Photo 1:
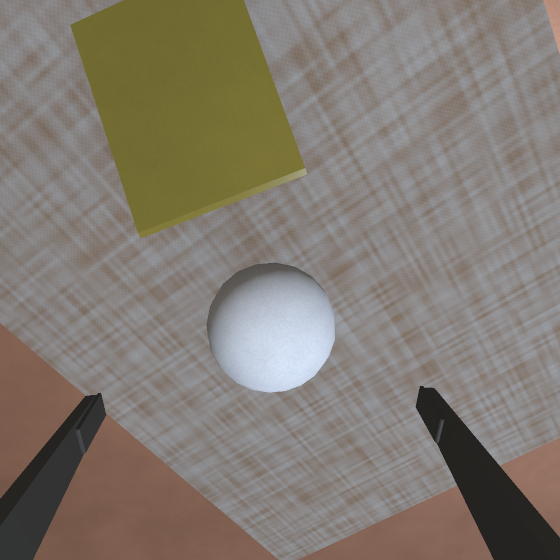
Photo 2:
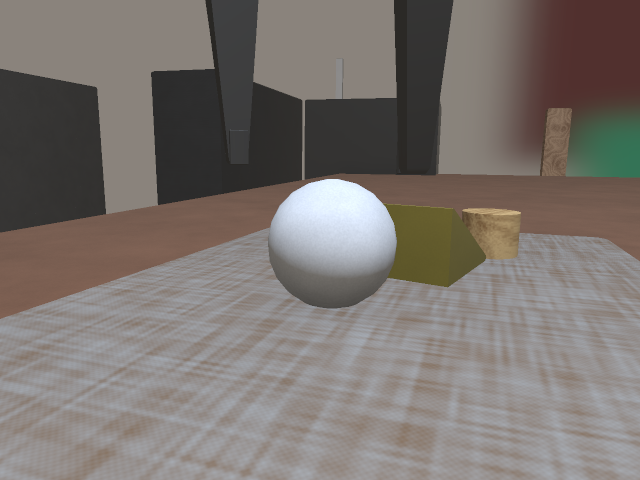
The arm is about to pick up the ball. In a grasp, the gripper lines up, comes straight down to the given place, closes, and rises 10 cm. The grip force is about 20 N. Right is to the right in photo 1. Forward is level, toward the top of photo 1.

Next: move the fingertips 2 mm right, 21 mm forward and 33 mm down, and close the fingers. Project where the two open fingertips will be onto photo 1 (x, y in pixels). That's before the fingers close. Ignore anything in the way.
[132, 303] and [396, 300]

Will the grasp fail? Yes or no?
No

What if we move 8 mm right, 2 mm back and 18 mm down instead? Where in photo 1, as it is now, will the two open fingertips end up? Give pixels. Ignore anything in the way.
[144, 373] and [418, 368]

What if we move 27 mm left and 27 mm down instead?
[62, 358] and [327, 354]
